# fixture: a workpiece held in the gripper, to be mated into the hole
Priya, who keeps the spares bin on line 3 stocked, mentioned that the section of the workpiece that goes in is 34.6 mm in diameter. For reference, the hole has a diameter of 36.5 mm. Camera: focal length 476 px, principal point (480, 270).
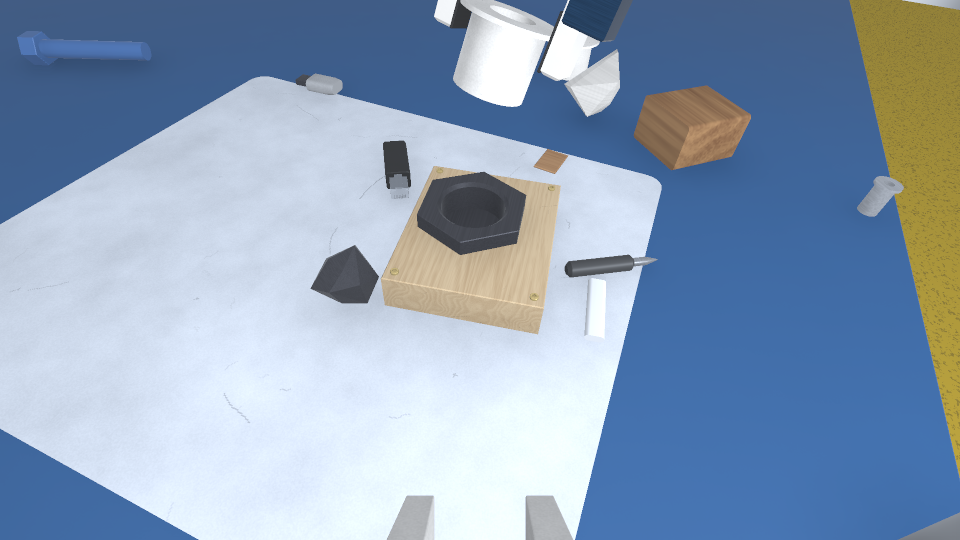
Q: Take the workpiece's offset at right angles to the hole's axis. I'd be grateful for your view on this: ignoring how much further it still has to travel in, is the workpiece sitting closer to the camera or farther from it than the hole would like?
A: farther

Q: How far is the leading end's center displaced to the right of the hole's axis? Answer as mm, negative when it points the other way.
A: 4.4

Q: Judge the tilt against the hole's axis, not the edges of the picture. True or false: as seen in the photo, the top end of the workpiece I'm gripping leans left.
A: False

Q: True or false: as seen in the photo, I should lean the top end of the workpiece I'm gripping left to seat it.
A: True

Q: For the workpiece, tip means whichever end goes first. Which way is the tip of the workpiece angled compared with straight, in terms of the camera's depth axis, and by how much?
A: Toward the camera, 9°

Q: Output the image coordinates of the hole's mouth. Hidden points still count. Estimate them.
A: (473, 203)

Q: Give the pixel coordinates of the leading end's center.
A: (488, 89)

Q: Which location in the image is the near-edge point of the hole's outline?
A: (471, 225)

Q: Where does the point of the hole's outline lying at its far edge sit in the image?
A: (474, 184)

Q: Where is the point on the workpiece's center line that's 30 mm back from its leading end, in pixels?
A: (510, 23)

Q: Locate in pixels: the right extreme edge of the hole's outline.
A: (505, 205)

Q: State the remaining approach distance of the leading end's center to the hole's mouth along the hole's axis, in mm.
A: 63.2 mm

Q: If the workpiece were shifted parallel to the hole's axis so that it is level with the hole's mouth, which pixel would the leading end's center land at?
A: (481, 196)

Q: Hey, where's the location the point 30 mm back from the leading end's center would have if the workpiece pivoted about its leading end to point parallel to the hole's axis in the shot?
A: (492, 22)
